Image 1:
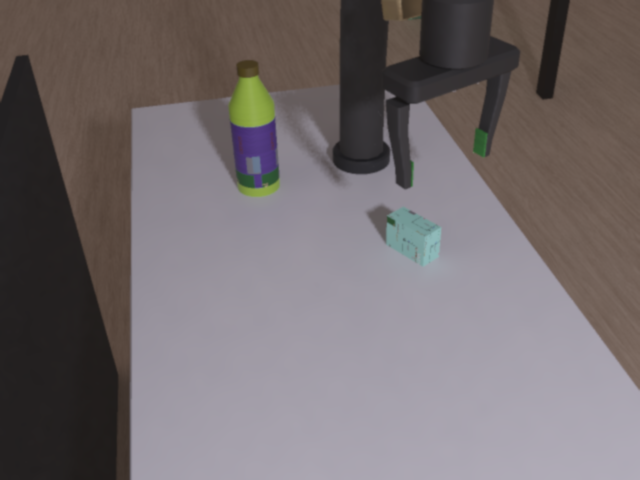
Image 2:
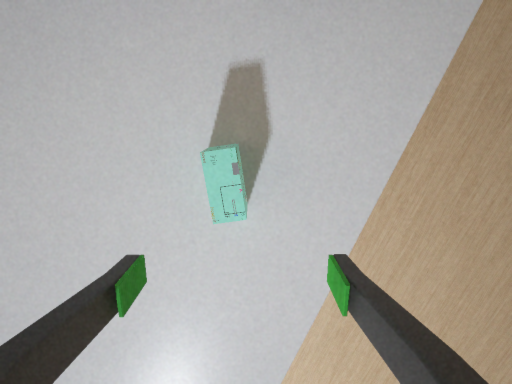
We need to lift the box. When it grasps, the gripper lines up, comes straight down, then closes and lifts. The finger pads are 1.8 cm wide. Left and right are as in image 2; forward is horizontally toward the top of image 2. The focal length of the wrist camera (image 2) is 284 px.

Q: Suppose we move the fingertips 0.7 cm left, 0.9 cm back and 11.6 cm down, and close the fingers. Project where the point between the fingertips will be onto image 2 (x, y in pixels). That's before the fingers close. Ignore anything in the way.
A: [236, 218]

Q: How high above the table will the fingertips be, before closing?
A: 1.6 cm

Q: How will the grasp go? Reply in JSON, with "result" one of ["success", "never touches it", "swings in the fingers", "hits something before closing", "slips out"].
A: {"result": "slips out"}
